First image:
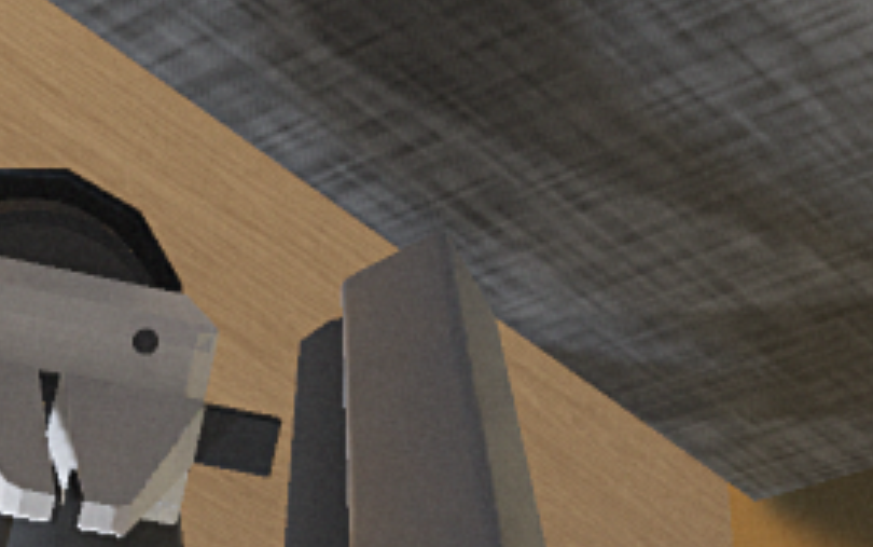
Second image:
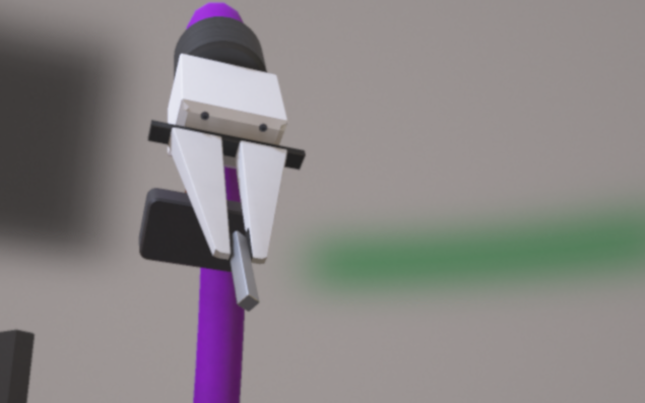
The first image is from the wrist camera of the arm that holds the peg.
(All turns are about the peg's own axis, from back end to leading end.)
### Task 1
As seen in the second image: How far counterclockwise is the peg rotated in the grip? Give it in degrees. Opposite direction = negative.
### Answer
-29

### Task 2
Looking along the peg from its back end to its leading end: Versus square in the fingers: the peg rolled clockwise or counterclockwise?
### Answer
counterclockwise

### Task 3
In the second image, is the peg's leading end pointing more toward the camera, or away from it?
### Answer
toward

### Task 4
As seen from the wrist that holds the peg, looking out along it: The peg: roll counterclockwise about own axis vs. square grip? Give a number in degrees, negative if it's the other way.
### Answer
29

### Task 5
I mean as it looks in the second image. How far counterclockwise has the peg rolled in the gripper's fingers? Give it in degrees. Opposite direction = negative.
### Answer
-29
